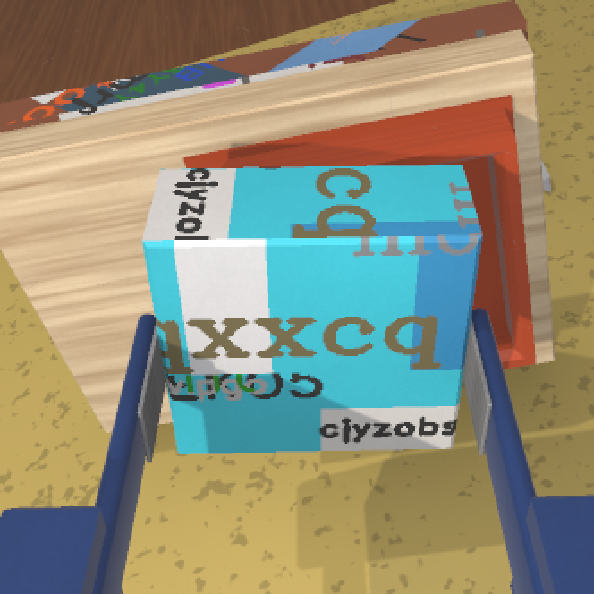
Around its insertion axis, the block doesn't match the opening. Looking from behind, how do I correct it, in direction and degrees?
Counter-clockwise by 12°
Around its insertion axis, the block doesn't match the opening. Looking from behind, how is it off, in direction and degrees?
Clockwise by 12°
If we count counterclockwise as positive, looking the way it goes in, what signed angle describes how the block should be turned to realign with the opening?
12°
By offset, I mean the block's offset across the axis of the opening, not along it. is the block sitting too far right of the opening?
no
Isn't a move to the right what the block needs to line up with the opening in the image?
Yes
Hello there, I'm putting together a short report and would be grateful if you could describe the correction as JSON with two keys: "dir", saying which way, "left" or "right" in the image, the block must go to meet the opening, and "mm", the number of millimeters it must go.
{"dir": "right", "mm": 13.9}
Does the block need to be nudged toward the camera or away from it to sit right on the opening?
Away from it
